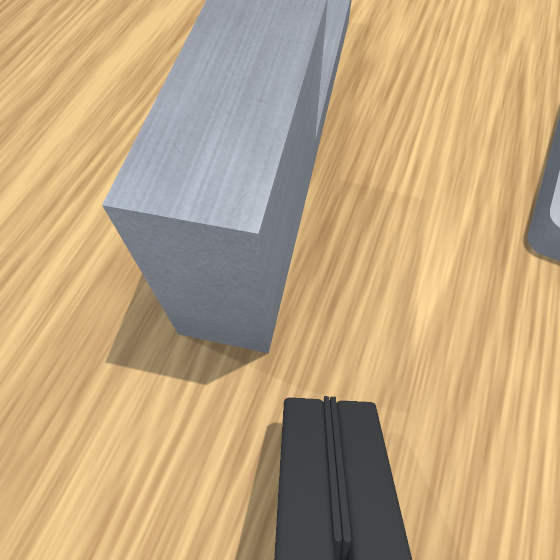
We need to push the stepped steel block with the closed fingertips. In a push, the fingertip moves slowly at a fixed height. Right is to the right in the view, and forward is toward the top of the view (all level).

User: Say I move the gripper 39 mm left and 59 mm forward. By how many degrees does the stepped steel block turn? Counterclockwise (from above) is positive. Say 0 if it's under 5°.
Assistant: -21
